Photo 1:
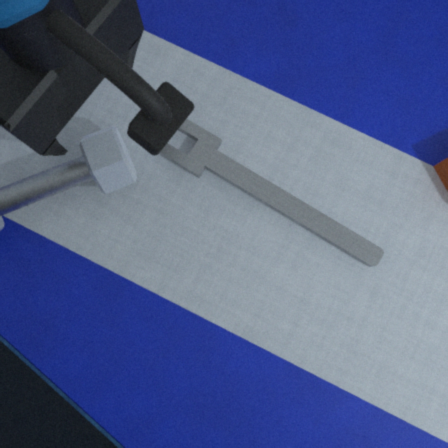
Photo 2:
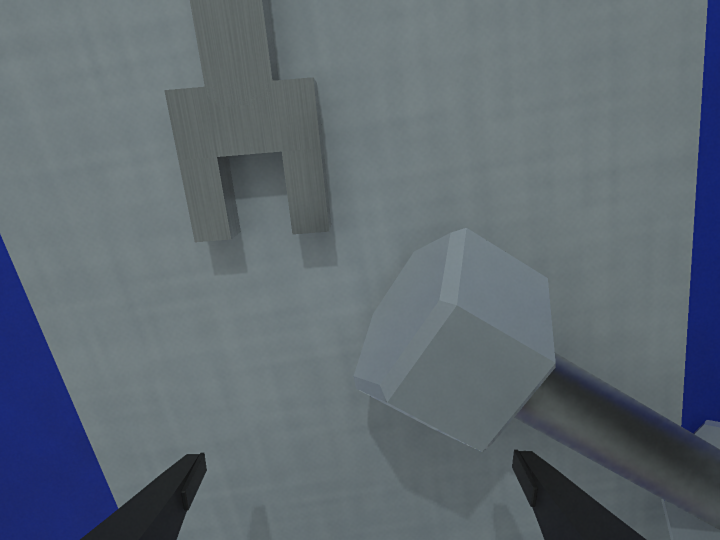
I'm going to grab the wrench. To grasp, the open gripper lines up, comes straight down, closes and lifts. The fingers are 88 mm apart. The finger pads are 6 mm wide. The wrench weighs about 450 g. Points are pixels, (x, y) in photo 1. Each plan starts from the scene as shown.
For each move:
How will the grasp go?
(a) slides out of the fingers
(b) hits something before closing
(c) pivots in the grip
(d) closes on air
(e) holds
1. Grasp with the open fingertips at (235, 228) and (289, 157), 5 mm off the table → e
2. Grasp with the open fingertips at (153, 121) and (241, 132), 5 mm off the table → a
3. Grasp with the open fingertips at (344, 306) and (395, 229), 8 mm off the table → c
